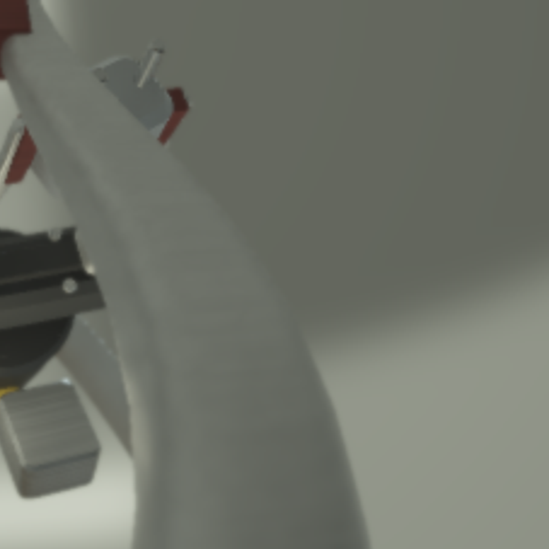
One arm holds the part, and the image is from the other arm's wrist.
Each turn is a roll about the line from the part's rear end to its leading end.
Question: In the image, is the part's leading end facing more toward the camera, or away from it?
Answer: toward
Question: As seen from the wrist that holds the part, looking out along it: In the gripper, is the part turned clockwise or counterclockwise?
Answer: clockwise
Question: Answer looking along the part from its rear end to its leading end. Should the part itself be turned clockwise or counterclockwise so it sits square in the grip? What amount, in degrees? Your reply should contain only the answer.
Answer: 19° counterclockwise
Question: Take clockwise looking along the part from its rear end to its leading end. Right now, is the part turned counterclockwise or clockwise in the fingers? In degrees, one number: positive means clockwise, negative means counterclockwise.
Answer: 19
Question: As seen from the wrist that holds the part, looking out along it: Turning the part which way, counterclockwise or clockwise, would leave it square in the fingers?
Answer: counterclockwise
